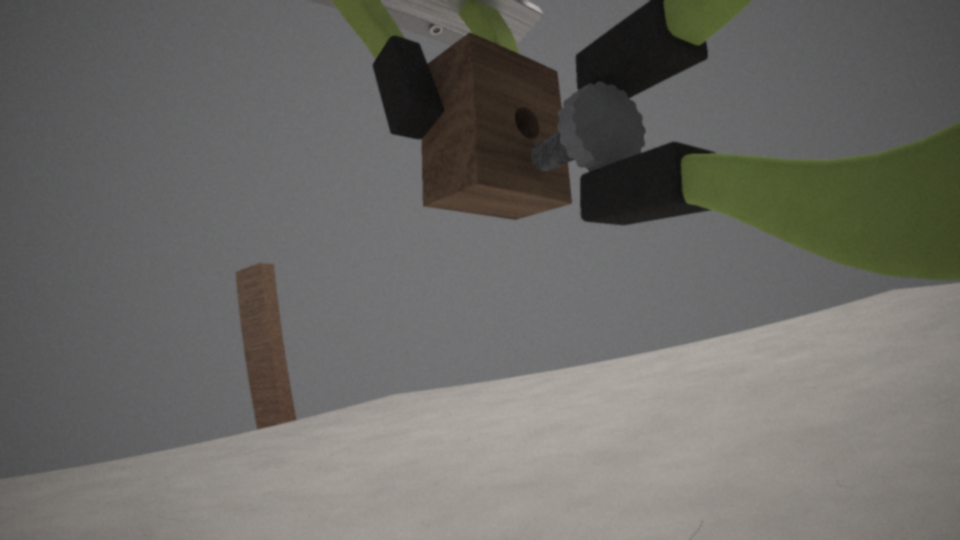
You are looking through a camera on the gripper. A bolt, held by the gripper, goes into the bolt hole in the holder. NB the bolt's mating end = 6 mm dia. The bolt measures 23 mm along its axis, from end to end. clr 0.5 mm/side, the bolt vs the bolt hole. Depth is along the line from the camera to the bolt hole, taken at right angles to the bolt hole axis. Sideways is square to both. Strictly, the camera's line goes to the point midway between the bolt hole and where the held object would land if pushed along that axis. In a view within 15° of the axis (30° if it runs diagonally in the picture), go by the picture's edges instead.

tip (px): (543, 157)
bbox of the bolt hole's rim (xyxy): [514, 106, 539, 139]
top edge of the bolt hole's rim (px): (520, 107)
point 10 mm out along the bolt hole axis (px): (565, 105)
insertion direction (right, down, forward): [-0.64, 0.13, 0.76]
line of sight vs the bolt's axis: 32.2°
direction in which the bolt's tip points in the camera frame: [-0.36, 0.03, 0.93]
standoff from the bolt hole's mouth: 1.4 mm
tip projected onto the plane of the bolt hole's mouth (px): (538, 159)
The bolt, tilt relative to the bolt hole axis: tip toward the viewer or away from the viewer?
away
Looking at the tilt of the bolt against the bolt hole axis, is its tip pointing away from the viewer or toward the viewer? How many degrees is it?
away, 19.7°
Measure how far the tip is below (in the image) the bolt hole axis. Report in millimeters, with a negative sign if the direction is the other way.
7.5
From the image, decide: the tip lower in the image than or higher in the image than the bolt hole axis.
lower
